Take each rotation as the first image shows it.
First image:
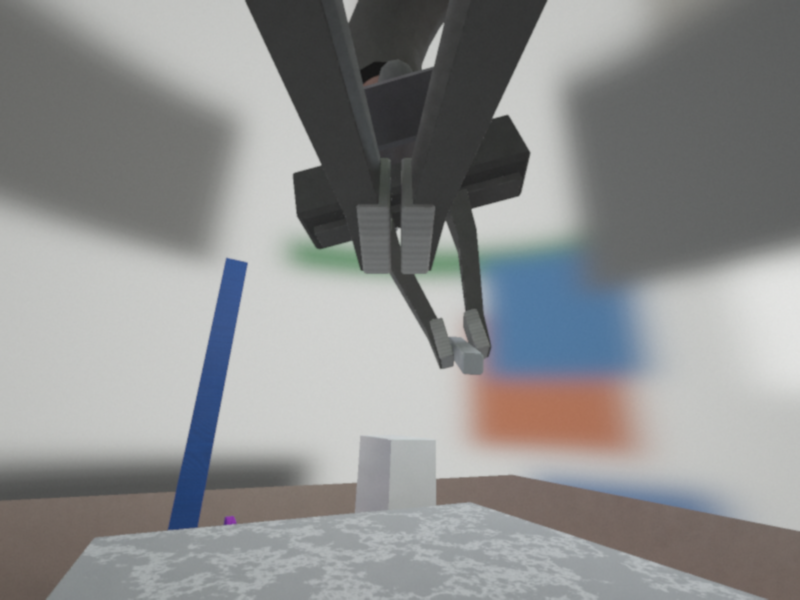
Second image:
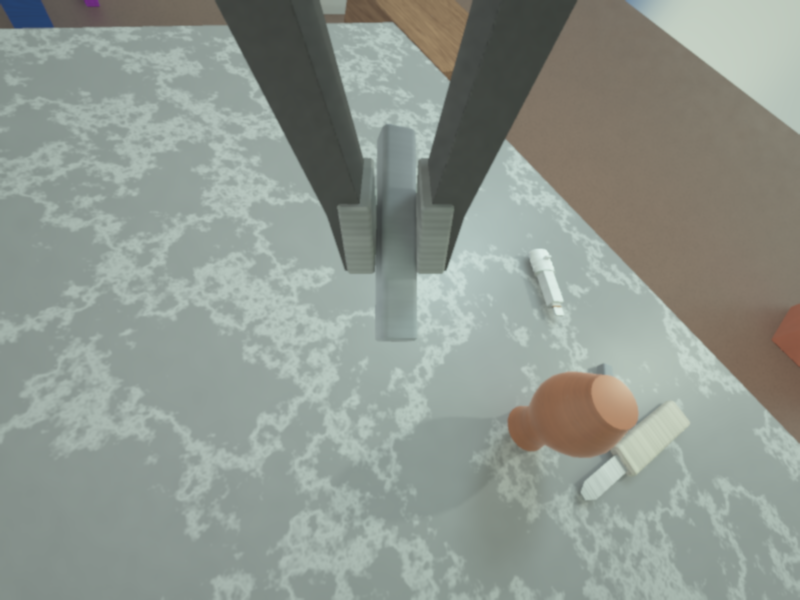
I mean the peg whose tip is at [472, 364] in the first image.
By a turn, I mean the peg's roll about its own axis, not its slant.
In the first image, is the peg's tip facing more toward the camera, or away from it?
toward
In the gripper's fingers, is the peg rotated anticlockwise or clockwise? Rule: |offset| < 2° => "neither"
clockwise
